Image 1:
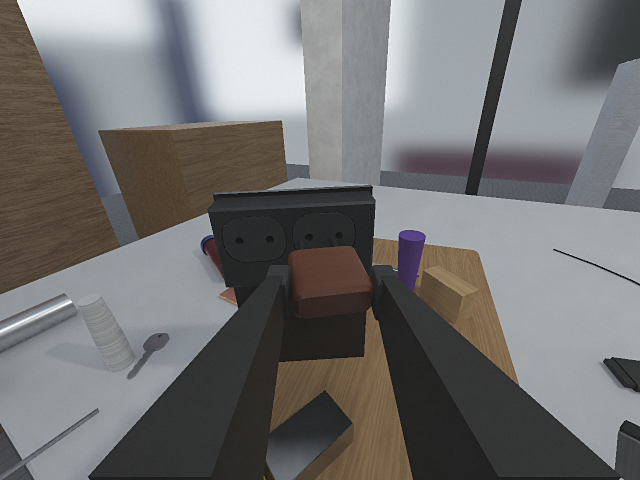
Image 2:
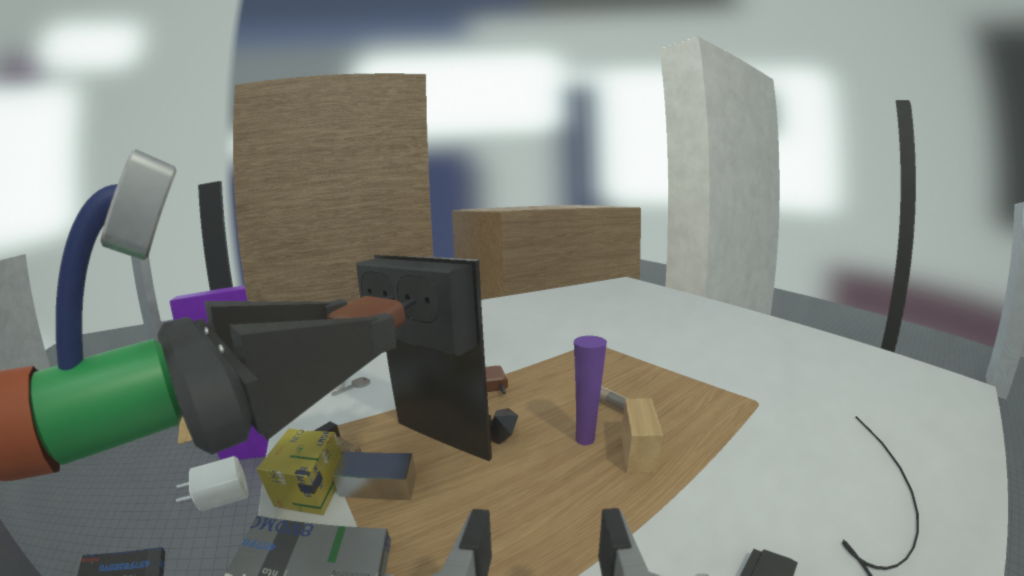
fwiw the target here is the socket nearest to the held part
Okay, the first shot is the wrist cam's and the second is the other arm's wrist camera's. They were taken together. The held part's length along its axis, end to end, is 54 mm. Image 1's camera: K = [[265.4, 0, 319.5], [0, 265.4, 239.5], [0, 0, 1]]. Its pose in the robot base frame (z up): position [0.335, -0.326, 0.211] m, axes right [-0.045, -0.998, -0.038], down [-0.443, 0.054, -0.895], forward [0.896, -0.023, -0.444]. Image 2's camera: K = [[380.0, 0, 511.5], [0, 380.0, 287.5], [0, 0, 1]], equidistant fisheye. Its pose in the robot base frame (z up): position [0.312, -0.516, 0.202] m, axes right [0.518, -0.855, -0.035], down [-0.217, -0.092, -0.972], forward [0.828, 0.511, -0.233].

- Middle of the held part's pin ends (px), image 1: (316, 240)
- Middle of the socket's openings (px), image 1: (324, 236)
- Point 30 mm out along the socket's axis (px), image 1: (327, 261)
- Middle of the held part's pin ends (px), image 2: (403, 298)
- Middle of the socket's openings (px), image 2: (416, 299)
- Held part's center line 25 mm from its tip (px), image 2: (378, 312)
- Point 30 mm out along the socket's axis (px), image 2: (383, 310)
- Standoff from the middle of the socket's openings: 7.8 mm
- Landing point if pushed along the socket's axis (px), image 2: (411, 296)
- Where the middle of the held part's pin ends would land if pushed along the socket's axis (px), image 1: (315, 234)

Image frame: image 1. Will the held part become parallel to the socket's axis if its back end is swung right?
No

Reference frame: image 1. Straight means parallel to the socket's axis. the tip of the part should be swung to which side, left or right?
right

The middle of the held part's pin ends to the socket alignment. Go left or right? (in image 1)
Right

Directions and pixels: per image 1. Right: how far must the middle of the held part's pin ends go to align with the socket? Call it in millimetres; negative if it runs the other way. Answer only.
5.2

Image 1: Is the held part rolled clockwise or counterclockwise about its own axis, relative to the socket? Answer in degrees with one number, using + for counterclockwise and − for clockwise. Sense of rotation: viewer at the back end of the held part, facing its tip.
-2

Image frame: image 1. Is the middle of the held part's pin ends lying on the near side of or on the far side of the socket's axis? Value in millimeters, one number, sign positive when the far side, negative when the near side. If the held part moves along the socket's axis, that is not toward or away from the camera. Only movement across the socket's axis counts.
-1.8

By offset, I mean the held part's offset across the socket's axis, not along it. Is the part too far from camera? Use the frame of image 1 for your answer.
No

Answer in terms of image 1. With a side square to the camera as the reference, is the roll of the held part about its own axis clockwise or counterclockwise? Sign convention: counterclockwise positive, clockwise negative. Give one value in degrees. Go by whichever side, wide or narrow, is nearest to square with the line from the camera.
-15

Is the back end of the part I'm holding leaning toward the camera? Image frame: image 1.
No.

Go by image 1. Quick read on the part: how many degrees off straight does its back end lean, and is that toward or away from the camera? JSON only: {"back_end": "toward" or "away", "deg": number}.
{"back_end": "away", "deg": 6}
